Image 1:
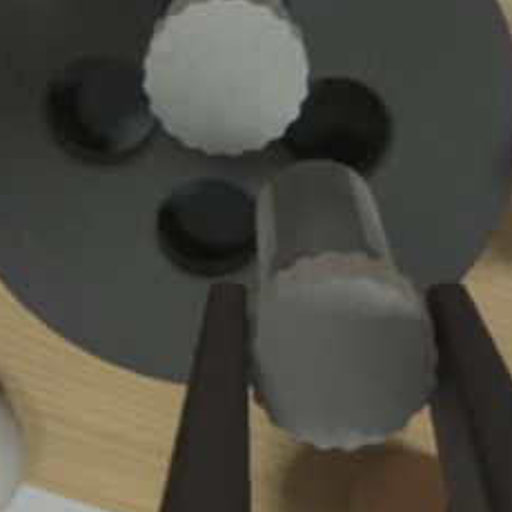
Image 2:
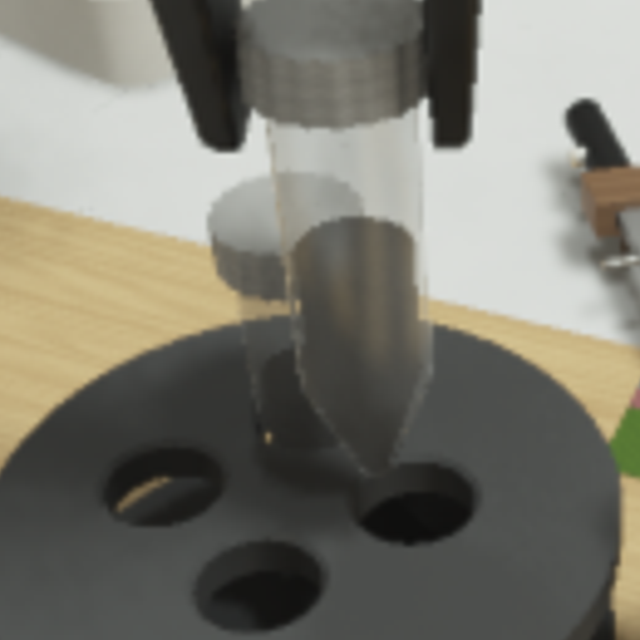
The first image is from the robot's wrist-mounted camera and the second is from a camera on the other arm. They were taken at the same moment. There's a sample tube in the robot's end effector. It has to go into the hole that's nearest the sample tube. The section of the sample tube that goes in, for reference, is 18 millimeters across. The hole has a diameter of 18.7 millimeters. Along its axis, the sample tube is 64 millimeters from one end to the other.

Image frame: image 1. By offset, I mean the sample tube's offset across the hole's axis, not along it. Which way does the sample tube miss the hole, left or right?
left
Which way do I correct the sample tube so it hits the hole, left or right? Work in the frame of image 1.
right
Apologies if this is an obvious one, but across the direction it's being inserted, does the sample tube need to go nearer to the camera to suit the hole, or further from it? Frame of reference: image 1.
nearer
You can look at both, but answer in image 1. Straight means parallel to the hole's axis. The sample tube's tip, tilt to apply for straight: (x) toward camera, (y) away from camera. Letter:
x
